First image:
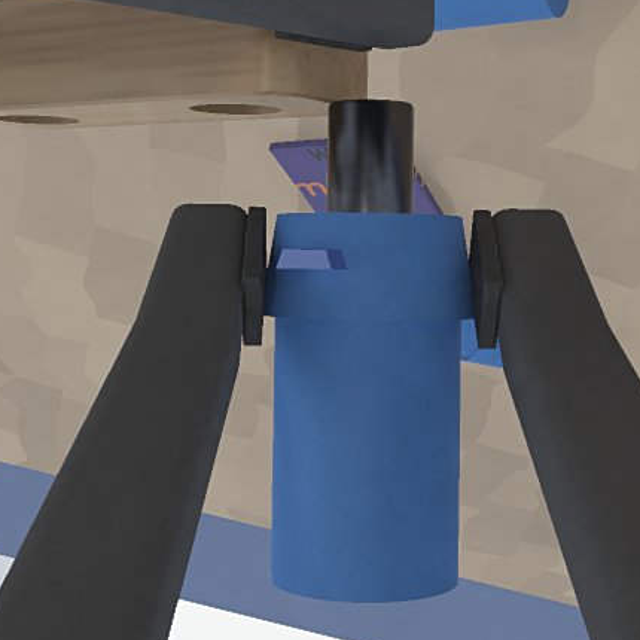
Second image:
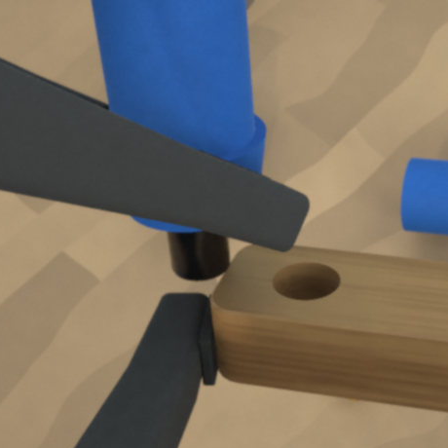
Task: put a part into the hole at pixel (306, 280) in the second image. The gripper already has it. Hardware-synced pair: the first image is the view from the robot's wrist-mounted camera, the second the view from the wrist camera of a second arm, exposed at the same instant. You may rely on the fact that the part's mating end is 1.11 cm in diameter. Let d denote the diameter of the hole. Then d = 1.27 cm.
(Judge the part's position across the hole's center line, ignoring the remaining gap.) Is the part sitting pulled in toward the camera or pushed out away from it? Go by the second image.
Pushed out away from the camera, 8 mm.

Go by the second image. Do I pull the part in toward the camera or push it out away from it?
Pull it in toward the camera, 8 mm.

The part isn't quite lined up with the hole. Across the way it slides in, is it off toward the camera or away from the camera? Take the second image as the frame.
away

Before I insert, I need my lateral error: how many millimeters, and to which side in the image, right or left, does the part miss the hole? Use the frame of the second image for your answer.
19 mm, left

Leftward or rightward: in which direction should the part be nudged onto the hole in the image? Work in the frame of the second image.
Rightward
